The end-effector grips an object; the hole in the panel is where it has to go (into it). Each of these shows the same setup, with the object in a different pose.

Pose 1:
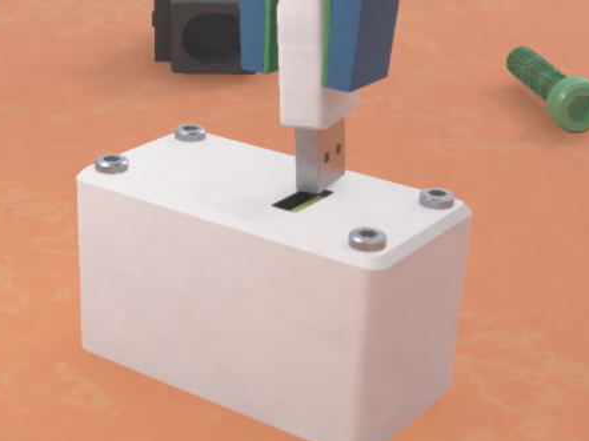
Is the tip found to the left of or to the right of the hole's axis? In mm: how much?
right, 3 mm

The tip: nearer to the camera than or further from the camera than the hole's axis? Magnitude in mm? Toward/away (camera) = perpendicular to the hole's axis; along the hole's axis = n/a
further, 6 mm

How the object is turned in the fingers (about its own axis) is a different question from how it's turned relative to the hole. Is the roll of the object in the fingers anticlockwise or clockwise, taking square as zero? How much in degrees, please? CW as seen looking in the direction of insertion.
anticlockwise, 9°
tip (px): (321, 183)
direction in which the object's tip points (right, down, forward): [0.05, 0.91, 0.41]
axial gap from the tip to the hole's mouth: 1 mm

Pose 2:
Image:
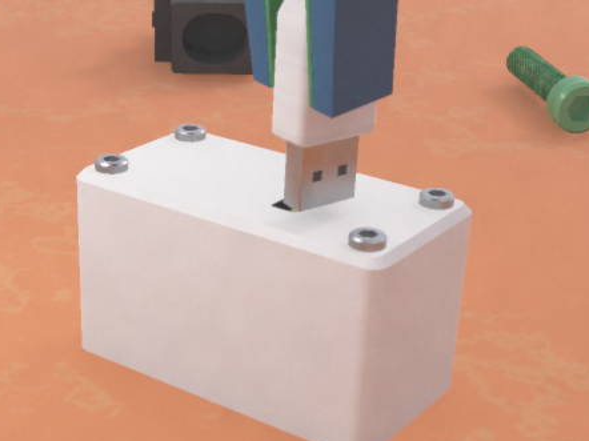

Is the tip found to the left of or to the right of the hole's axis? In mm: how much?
right, 3 mm

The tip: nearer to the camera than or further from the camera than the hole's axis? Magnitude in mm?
nearer, 6 mm

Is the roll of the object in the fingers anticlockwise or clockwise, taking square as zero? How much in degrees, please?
0°
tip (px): (319, 200)
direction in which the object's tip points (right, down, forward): [-0.03, 0.88, 0.47]
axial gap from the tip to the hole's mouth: 2 mm

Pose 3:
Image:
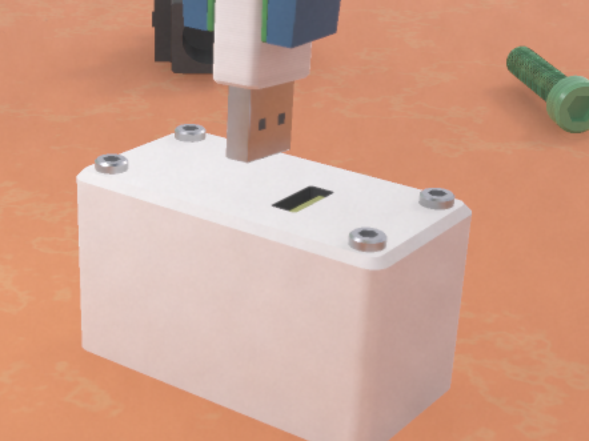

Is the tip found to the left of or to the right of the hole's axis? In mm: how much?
left, 8 mm

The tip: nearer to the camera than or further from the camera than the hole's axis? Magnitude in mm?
nearer, 12 mm
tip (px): (258, 154)
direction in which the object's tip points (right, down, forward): [-0.03, 0.93, 0.37]
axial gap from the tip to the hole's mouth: 12 mm
